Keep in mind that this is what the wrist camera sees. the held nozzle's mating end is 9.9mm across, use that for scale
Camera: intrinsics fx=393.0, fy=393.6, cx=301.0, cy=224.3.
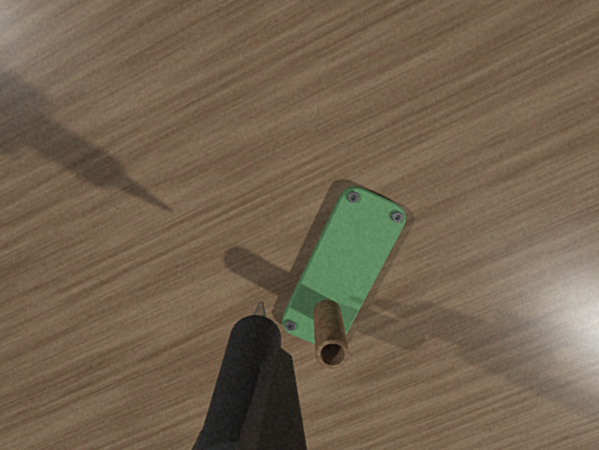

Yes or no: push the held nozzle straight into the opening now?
No. Swing the held nozzle's tail end 2 degrees left, pivoting on its tip. Move the held nozzle 30.1 mm right and 23.3 mm away from the camera. Then guide it straight in.

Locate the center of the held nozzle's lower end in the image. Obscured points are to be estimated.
[261, 303]

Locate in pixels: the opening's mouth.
[332, 354]

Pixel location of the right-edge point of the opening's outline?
[344, 354]

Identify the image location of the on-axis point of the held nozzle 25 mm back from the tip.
[256, 333]

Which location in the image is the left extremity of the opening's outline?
[320, 354]

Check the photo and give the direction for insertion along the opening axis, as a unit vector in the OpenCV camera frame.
[0.00, -0.25, 0.97]

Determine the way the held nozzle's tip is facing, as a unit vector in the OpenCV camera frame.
[-0.03, -0.22, 0.97]

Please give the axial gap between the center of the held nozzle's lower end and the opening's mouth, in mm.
1.3
